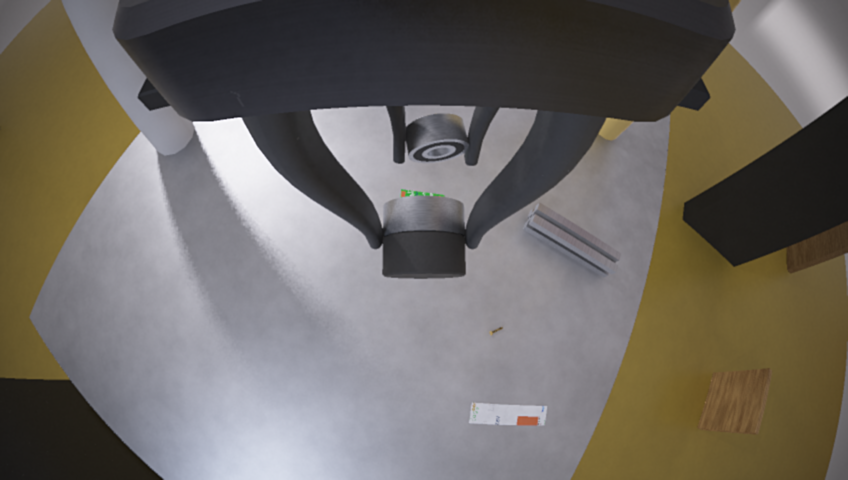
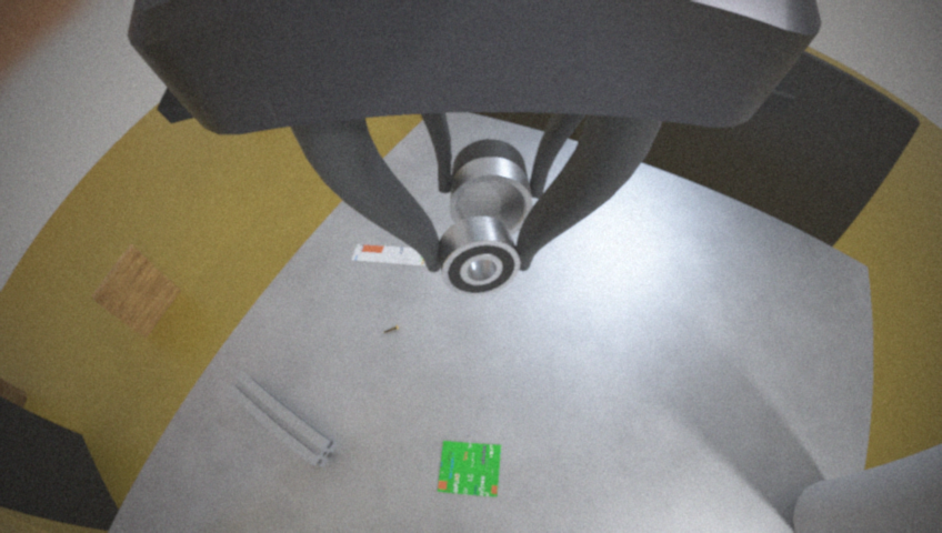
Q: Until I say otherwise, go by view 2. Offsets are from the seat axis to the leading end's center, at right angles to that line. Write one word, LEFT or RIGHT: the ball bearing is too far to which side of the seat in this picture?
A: LEFT

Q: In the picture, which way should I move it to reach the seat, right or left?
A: right

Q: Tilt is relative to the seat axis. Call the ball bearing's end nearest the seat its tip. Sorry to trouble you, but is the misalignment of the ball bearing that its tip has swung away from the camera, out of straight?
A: Yes

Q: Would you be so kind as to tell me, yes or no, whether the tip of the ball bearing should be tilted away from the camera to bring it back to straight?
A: No

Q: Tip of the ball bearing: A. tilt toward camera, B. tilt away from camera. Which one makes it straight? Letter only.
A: A

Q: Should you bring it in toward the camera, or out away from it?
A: Out away from it

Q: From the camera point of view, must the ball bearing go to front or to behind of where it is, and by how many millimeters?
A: To behind, 3.5 mm

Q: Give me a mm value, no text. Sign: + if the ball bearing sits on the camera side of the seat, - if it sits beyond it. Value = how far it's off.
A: 3.5

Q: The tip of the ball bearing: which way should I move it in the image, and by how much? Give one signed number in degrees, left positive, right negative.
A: -10°

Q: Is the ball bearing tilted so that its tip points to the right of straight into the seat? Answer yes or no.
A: no
